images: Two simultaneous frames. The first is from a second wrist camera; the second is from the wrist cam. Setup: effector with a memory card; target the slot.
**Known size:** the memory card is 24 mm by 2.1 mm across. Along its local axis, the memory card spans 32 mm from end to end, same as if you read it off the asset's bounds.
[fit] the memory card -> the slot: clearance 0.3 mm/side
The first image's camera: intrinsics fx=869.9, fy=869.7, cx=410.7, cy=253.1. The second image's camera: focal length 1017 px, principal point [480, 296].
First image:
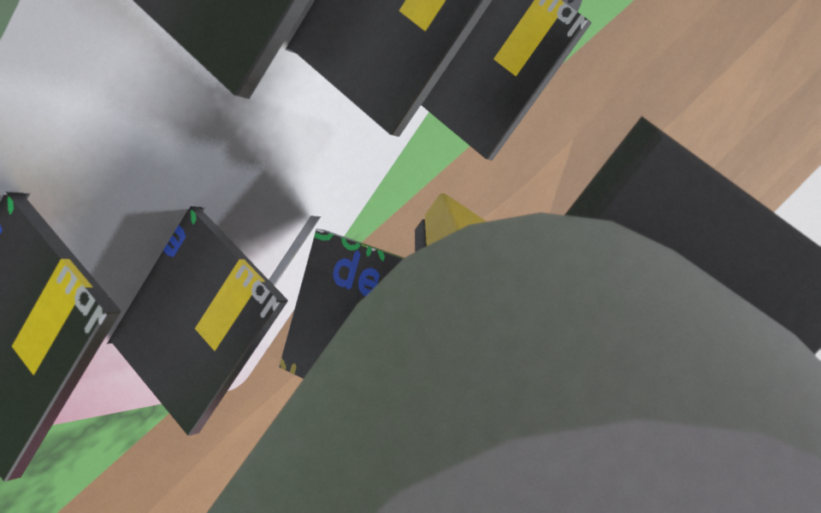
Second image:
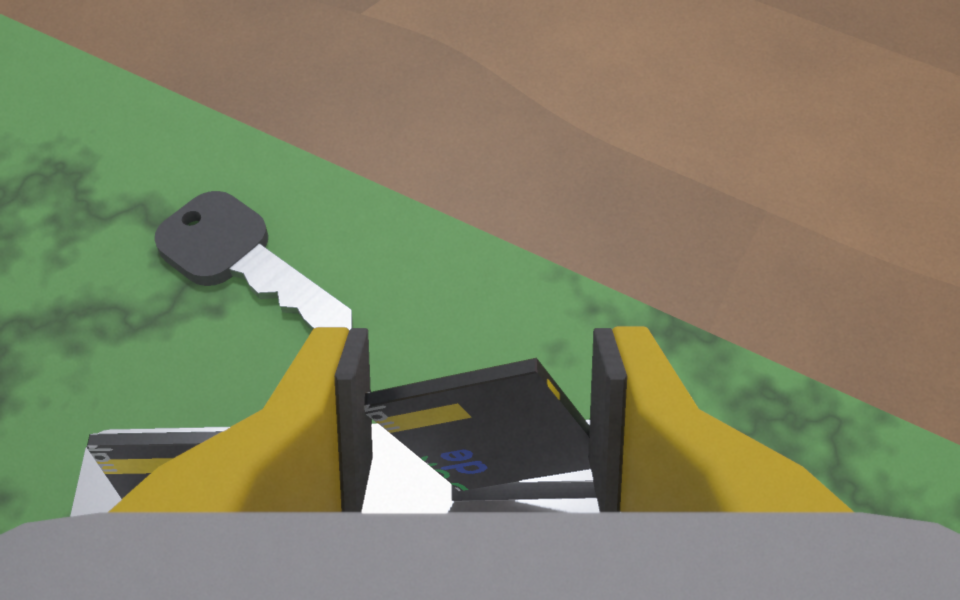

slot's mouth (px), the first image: [277, 274]
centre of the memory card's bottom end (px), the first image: [300, 298]
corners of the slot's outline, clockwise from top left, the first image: [310, 216], [320, 217], [246, 328], [235, 329]
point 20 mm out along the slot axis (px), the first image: [355, 354]
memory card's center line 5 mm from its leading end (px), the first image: [323, 307]
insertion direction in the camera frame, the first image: [-0.68, -0.63, 0.38]
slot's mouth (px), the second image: [532, 490]
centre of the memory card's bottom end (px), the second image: [533, 472]
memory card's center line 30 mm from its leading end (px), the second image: [451, 389]
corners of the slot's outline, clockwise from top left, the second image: [451, 484], [611, 480], [613, 496], [452, 500]
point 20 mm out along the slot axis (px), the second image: [538, 428]
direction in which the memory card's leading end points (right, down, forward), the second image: [0.38, 0.48, 0.79]
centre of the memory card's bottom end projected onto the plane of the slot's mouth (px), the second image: [532, 490]
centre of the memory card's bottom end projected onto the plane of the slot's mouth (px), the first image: [277, 274]
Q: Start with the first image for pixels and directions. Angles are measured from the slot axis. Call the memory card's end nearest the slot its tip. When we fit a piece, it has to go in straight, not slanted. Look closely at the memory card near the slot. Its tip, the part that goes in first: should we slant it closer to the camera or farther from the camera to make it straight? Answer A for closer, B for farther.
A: A
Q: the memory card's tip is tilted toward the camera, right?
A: no
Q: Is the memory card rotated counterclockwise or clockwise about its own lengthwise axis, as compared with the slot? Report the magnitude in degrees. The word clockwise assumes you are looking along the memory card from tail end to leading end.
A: clockwise, 1°
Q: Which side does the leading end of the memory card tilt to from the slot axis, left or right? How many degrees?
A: left, 19°
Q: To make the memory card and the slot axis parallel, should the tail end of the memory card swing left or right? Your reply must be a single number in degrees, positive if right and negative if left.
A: -19
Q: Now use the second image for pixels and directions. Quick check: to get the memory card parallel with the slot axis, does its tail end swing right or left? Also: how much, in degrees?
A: right, 22°
